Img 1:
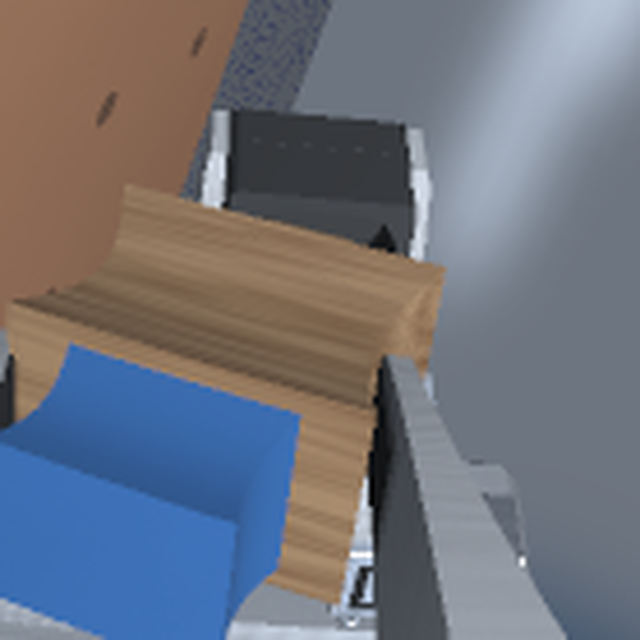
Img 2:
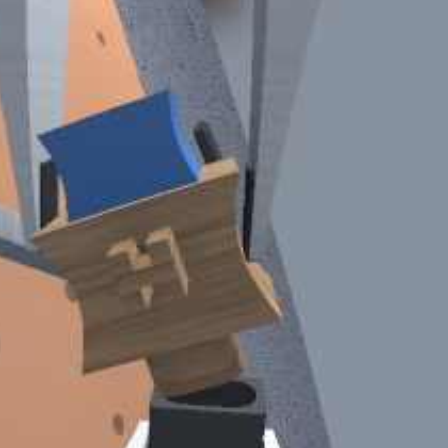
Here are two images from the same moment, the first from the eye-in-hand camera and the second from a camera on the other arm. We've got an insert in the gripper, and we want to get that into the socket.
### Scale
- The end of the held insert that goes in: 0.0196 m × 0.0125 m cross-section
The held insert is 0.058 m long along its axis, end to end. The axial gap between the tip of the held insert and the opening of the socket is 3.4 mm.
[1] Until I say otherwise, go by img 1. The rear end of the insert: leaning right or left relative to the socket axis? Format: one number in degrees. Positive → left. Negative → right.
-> 20
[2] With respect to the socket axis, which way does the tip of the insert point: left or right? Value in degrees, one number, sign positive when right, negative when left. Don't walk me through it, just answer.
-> 20
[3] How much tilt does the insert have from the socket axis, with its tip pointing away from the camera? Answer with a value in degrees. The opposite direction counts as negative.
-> 3
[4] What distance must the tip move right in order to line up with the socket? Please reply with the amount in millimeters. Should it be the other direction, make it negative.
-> 1.8
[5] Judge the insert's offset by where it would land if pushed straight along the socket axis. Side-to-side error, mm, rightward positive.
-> -1.8 mm
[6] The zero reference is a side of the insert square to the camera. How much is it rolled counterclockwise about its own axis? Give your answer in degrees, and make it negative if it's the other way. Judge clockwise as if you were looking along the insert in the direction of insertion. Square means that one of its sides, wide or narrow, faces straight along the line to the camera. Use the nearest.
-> 22
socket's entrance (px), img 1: [317, 255]
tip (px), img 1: [303, 268]
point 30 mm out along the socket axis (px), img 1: [326, 399]
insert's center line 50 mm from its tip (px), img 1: [140, 511]
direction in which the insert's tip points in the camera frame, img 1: [0.41, -0.36, 0.84]
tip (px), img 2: [201, 377]
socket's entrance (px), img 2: [209, 391]
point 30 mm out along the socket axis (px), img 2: [217, 256]
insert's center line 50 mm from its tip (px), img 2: [124, 151]
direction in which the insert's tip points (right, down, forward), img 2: [0.31, 0.91, 0.27]
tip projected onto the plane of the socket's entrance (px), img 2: [200, 391]
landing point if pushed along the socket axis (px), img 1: [303, 254]
